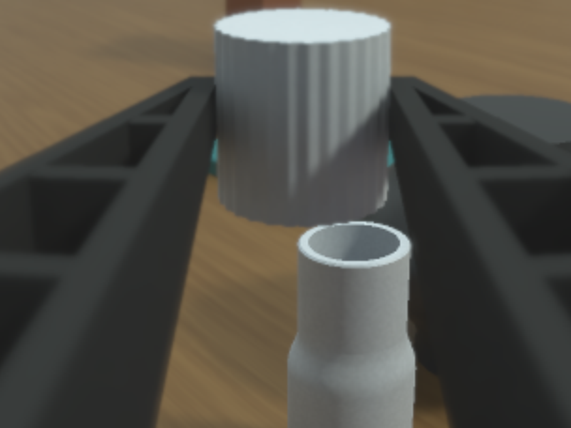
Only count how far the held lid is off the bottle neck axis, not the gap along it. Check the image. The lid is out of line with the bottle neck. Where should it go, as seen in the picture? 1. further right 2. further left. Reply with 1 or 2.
1

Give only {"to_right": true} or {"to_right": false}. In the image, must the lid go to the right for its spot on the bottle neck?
{"to_right": true}

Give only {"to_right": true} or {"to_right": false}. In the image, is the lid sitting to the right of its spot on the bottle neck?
{"to_right": false}

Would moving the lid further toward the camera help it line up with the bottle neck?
No

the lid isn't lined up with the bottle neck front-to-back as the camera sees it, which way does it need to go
back, away from the camera
